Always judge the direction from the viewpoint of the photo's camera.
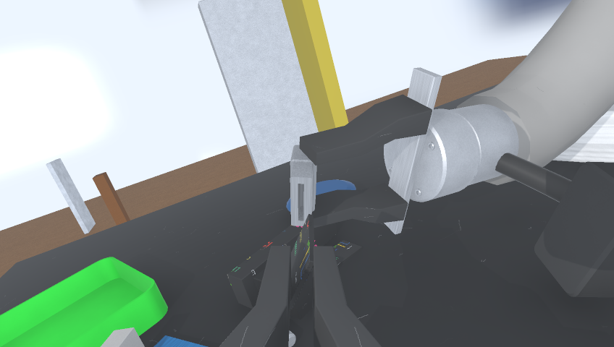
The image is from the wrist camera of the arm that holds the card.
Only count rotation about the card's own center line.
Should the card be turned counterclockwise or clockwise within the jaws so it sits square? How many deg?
Counterclockwise, 20°
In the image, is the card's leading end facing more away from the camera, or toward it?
Away
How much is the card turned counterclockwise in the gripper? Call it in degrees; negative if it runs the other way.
-20
